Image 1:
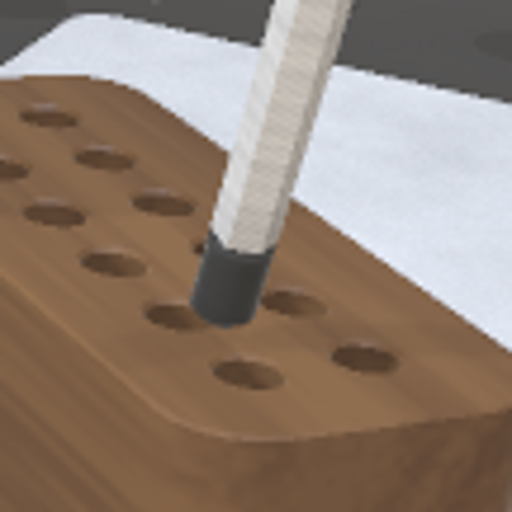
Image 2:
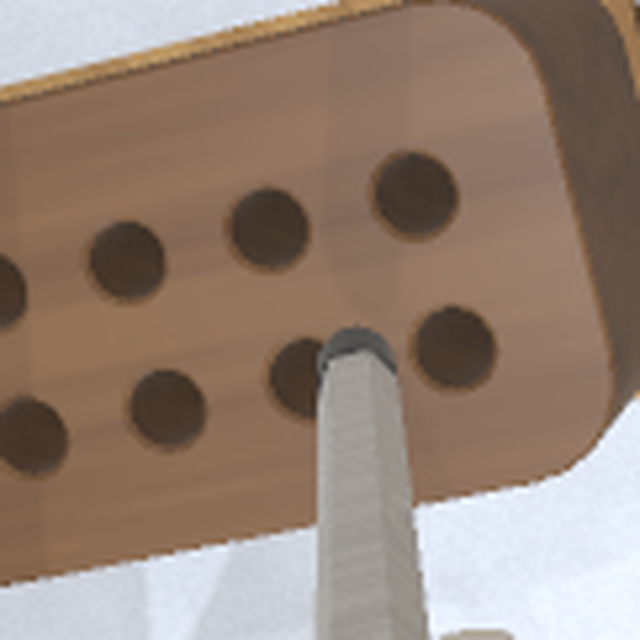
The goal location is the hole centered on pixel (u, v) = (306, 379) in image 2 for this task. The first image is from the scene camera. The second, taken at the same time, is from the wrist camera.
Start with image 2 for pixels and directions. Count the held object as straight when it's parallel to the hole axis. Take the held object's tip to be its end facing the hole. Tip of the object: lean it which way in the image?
Right
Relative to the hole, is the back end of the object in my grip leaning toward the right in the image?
Yes
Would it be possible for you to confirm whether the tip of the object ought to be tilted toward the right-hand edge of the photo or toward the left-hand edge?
It ought to be tilted toward the right-hand edge.
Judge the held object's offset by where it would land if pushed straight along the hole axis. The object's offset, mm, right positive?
5.9 mm
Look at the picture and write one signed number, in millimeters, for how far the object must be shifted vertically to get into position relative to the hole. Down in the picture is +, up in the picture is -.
+2.6 mm
